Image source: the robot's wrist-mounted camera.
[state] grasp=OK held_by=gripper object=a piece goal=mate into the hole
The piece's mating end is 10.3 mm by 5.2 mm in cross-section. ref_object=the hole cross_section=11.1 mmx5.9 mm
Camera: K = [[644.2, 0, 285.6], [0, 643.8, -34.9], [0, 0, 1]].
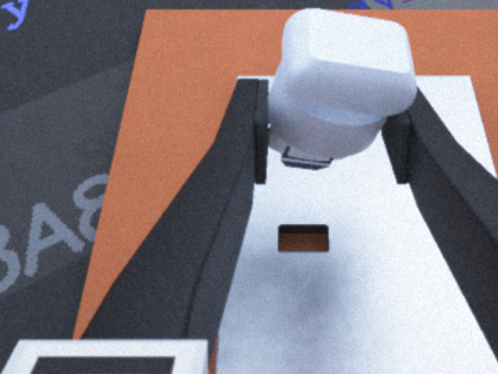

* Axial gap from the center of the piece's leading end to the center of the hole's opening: 22 mm
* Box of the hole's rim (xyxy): [279, 225, 328, 251]
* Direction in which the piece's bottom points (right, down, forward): [-0.24, 0.73, 0.64]
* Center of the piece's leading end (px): (300, 161)
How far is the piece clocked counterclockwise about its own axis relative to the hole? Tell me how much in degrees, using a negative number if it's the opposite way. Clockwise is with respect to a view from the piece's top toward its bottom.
0
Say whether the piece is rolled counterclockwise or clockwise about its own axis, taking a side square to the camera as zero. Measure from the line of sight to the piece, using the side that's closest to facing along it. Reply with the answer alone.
Counterclockwise
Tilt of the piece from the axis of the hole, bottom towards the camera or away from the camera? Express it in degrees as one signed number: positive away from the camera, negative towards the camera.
-1
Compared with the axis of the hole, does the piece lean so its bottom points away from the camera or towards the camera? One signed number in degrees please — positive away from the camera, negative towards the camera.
-1
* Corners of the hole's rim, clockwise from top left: (279, 225), (327, 225), (328, 251), (279, 251)
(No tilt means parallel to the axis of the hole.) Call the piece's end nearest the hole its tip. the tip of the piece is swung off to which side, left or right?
left
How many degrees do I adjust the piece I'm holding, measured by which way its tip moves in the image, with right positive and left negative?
14°
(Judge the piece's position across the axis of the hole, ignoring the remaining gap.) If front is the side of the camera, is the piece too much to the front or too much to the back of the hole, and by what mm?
Too much to the back, 6 mm.
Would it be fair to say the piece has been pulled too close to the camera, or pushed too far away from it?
pushed
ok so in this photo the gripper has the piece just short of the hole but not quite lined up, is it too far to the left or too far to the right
too far to the left
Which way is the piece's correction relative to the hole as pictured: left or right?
Right
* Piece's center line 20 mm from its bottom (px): (327, 105)
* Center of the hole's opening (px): (303, 238)
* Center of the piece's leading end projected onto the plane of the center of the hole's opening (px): (299, 212)
